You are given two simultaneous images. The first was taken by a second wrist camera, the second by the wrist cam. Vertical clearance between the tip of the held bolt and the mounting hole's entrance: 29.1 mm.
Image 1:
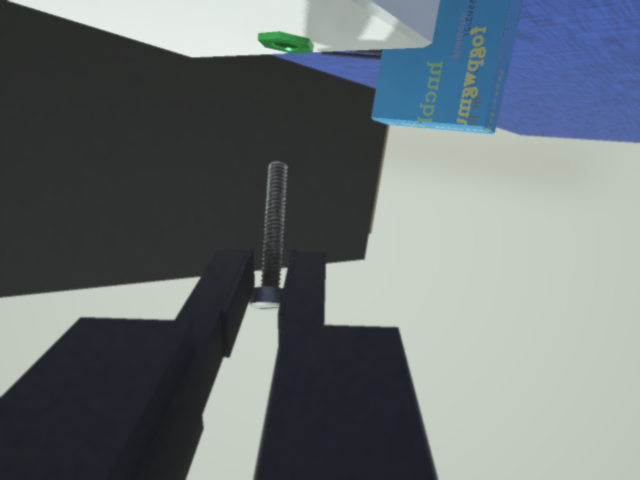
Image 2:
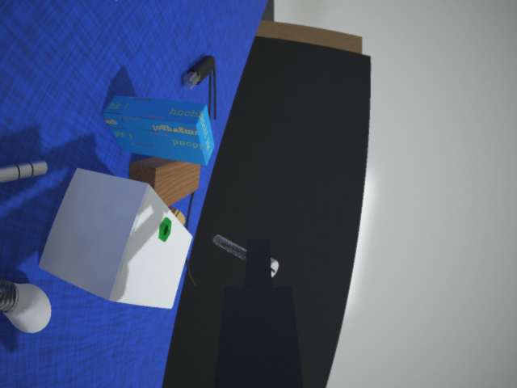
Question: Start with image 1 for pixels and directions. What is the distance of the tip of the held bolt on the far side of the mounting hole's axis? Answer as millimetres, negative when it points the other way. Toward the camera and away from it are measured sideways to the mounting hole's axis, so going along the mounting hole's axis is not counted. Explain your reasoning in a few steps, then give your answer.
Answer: Image 1: leading end at (278, 165), mounting hole at (285, 46)
Image 2: leading end at (216, 238), mounting hole at (166, 230)
Let g be the gap along the axis, d the offset away from image 1's camera, and s the offset to the right in image 1
s ≈ 1.6 mm
In image 1 it looks 28.6 mm out along the axis: 0.98 g + 0.21 d = 28.6
In image 2 it looks -1.8 mm across the axis (down is positive): -0.57 d - 0.82 s = -1.8
Solving: g = 29.0 mm, d = 0.9 mm
=> 0.9
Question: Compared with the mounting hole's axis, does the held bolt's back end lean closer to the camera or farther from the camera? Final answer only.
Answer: Closer
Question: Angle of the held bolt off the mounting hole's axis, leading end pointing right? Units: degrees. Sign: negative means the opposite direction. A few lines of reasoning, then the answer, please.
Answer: Leading end at (278, 165)
30 mm back along its center line: (271, 277)
If it were straight, that would be at (264, 274)
The difference has a component of 5.5 px right
At about 3.88 px/mm, that's 5.5 / 3.88 = 1.4 mm
Its back end leans asin(1.4 / 30) = 3° that way, so its leading end points left
=> -3
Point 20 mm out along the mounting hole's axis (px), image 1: (276, 129)
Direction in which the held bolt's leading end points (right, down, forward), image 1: [0.03, -0.95, 0.30]
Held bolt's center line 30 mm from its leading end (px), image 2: (260, 263)
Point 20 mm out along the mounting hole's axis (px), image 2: (199, 238)
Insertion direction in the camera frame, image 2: [-0.98, -0.19, 0.11]
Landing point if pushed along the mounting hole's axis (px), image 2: (167, 226)
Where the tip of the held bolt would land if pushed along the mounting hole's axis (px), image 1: (292, 48)
